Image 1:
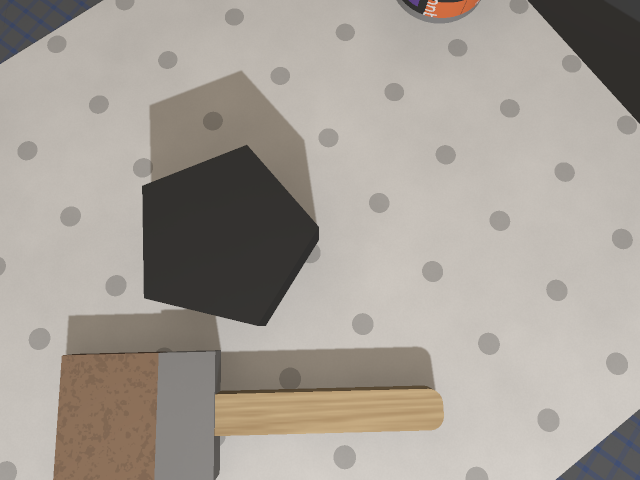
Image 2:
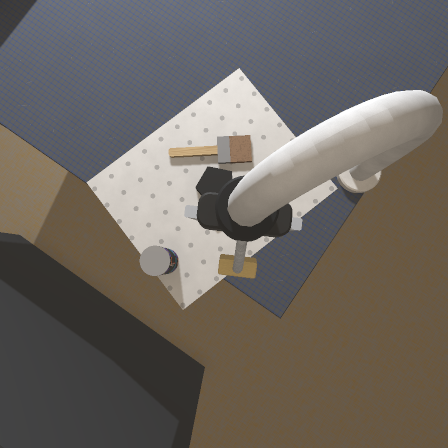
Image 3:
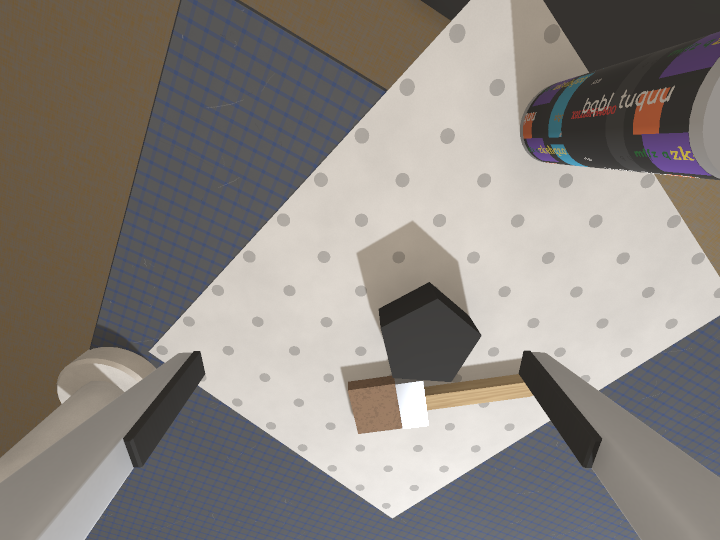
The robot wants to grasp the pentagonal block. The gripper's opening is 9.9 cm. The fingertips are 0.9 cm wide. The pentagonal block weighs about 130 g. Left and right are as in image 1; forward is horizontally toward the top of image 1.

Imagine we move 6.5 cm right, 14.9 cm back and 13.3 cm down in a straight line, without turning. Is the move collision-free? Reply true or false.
true
